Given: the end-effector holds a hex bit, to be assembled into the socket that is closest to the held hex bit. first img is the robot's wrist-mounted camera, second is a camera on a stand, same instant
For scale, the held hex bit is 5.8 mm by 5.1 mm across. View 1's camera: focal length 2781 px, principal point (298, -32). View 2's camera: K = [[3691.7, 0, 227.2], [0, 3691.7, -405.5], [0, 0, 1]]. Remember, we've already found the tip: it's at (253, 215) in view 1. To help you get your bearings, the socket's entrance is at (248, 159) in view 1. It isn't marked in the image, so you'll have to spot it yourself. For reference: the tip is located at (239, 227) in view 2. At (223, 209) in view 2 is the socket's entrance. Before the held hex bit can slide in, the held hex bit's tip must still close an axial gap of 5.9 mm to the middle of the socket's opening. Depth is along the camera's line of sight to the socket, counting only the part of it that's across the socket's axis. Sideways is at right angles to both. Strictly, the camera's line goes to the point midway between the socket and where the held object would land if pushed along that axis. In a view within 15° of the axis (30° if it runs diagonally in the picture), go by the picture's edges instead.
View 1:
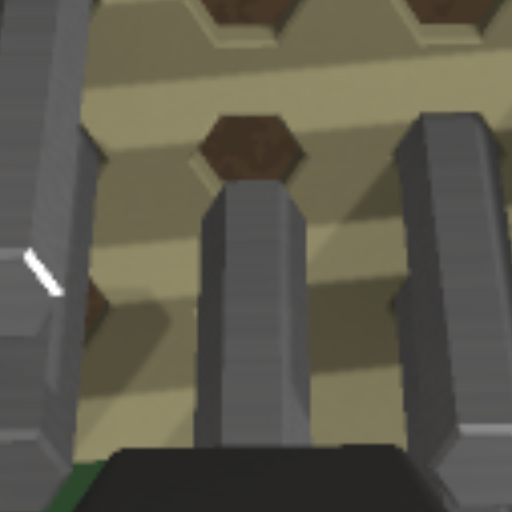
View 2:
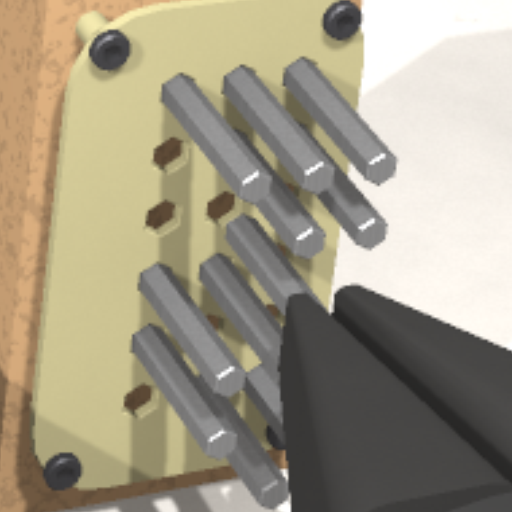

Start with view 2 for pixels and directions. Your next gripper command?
It's lined up and straight, so guide it straight in.
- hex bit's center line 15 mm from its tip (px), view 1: (252, 375)
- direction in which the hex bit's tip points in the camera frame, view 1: [-0.01, -0.47, 0.88]
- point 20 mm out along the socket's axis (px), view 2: (277, 277)
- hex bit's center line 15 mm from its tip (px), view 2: (279, 279)
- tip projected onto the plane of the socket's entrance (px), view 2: (224, 207)
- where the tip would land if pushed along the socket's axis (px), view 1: (252, 159)
